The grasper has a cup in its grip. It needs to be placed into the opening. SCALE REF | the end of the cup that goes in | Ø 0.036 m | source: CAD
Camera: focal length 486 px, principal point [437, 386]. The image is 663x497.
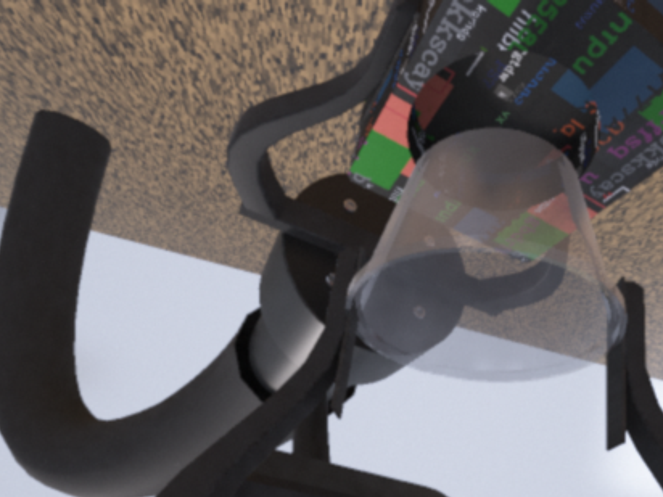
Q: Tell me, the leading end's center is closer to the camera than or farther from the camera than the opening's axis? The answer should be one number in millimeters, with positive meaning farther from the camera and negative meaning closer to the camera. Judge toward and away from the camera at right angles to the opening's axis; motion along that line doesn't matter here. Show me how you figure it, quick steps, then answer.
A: Leading end at [492, 199], opening at [500, 144]
Gap along the axis ≈ 16.3 mm
Pushed straight in, it lands at [497, 142]
Its miss has a component of 2.1 px closer to the camera
Scale that way ≈ 3.66 px/mm
Offset = 2.1 / 3.66 = 0.6 mm
Final answer: -0.6

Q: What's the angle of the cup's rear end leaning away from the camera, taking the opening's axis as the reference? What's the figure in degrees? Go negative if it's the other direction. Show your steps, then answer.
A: Leading end at [492, 199]
30 mm back along its center line: [481, 324]
If it were straight, that would be at [481, 324]
The difference has a component of 0.0 px farther from the camera
At about 2.5 px/mm, that's 0.0 / 2.5 = 0.0 mm
Its rear end leans asin(0.0 / 30) = 0° that way
Final answer: 0

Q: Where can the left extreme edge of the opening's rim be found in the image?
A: [407, 140]

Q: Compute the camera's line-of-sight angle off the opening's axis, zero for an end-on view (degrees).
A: 43 degrees

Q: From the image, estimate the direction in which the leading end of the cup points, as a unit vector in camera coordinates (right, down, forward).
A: [0.11, -0.93, 0.35]
